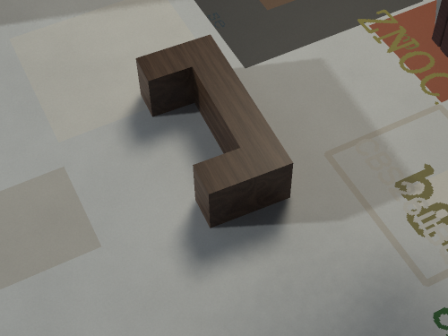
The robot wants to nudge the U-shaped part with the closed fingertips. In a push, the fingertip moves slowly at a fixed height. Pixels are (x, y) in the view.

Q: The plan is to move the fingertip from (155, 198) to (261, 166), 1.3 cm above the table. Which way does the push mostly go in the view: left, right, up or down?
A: right

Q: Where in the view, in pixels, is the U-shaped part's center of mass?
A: (219, 122)

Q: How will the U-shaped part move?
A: It slides, and turns counterclockwise by about 35° (seen from above).
